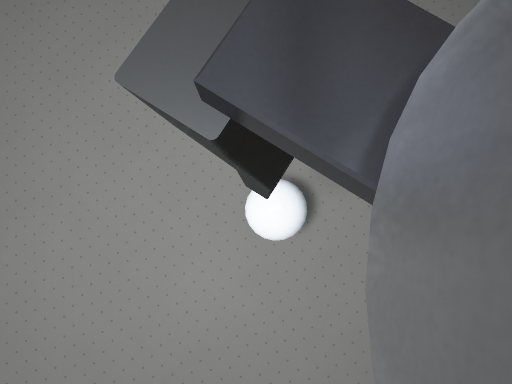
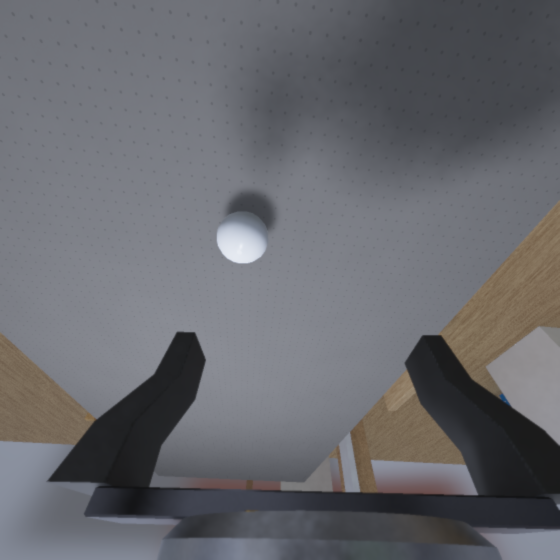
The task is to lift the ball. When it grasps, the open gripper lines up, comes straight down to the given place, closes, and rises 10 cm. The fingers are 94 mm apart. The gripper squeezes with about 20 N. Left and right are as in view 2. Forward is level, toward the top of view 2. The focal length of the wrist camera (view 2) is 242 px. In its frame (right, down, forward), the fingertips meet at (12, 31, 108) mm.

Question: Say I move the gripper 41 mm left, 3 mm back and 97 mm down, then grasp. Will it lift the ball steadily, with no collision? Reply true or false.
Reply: true

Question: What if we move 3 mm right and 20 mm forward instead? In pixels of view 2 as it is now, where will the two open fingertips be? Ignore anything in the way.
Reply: (198, 319) and (439, 322)

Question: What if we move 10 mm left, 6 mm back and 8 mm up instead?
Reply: (176, 371) and (391, 374)

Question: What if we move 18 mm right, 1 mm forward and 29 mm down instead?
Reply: (249, 300) and (426, 302)

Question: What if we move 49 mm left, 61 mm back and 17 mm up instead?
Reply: (130, 432) and (296, 435)

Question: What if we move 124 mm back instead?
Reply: (235, 435) and (354, 438)

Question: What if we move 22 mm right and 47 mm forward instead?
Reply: (237, 265) and (537, 268)

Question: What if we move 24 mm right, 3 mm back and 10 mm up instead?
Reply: (253, 373) and (477, 376)
